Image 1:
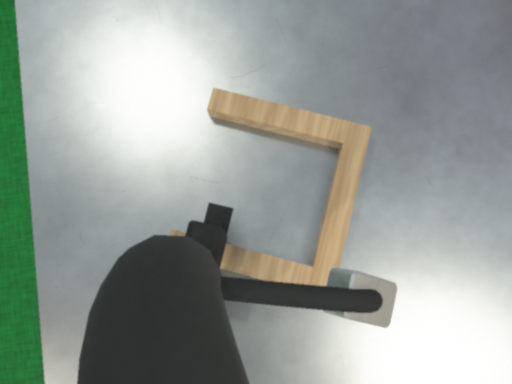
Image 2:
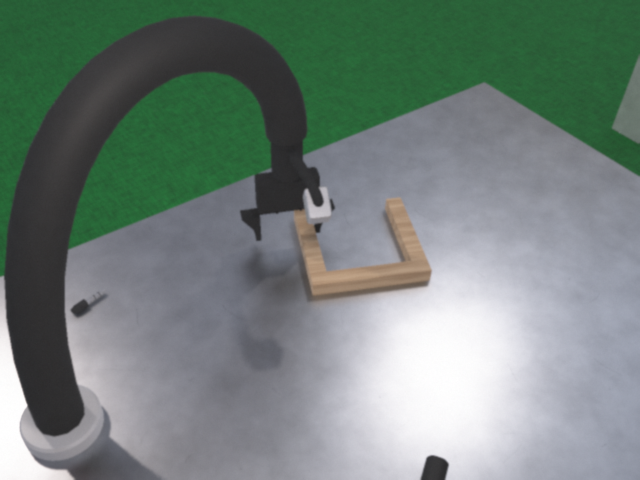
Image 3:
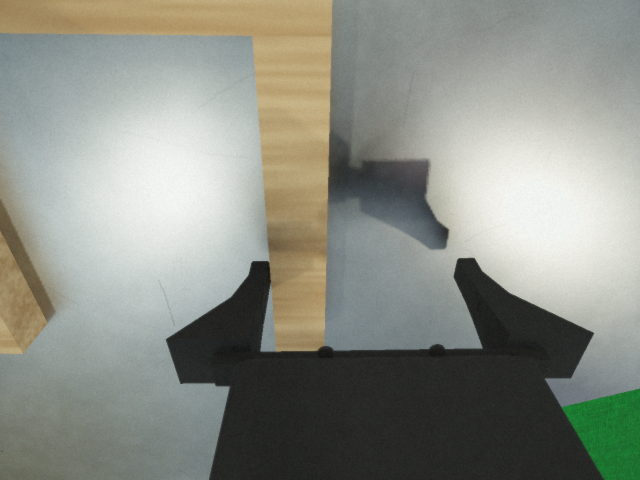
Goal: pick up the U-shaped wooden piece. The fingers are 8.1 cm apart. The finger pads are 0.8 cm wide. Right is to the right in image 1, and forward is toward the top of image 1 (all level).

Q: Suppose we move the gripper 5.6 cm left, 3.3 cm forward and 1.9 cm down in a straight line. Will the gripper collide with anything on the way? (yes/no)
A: yes
